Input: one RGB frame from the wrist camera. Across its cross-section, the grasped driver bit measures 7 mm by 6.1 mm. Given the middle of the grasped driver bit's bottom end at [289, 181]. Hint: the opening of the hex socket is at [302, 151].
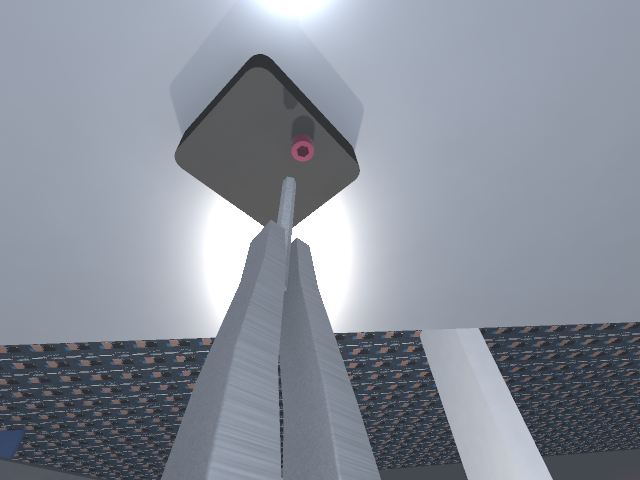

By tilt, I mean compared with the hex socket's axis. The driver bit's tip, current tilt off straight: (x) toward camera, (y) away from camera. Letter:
y
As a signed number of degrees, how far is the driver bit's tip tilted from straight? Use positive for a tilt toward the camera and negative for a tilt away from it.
-3°
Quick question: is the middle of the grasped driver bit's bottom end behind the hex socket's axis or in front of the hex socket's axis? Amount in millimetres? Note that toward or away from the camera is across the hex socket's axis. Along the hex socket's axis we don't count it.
behind, 8.4 mm
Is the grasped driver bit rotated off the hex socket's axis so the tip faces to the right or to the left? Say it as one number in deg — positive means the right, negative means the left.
4
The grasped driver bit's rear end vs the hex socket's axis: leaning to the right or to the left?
left
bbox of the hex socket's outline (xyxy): [296, 145, 308, 157]
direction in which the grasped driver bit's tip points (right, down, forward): [-0.01, -0.63, 0.77]
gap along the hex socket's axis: 16.6 mm
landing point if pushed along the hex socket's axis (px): [289, 165]
